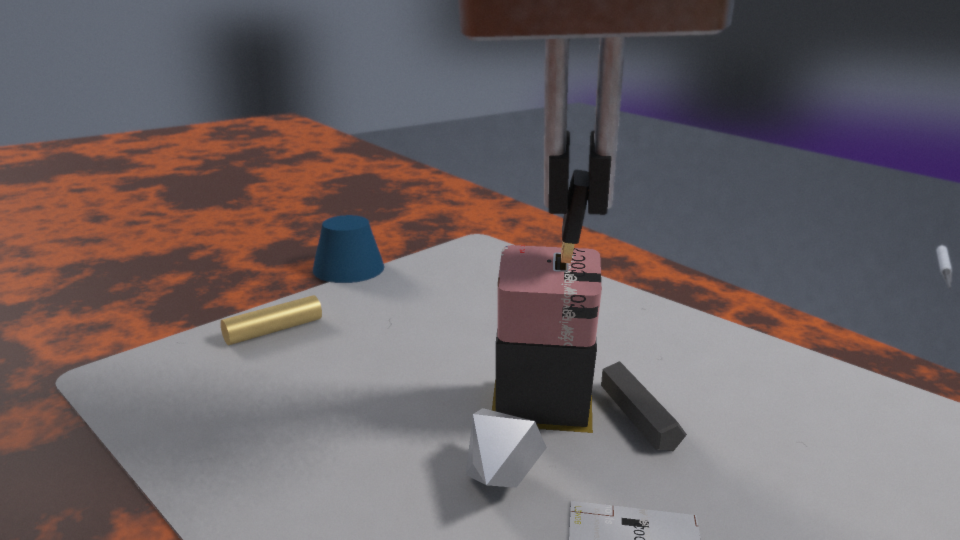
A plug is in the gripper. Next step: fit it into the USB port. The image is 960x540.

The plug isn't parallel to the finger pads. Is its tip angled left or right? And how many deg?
Left, 8°

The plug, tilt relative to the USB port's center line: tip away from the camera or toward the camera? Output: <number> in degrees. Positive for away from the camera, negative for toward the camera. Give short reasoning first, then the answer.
If it were straight, the plug would be seen about 53° from end-on
It's seen about 58° from end-on
Its back end leans 58 - 53 = 5° away from the camera, so its tip points toward the camera
So: -5

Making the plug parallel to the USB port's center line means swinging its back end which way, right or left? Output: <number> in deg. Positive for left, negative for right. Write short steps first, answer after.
Tip at (565, 256)
30 mm back along its center line: (577, 198)
If it were straight, that would be at (570, 200)
The difference has a component of 7.1 px right
At about 2.33 px/mm, that's 7.1 / 2.33 = 3.0 mm
Its back end leans asin(3.0 / 30) = 6° that way, so its tip points left
So: 6
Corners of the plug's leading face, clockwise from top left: (561, 248), (570, 249), (570, 263), (560, 262)
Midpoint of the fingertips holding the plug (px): (577, 199)
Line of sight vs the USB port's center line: 53°
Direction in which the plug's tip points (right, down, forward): [-0.09, 0.81, 0.57]
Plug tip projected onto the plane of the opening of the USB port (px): (565, 264)
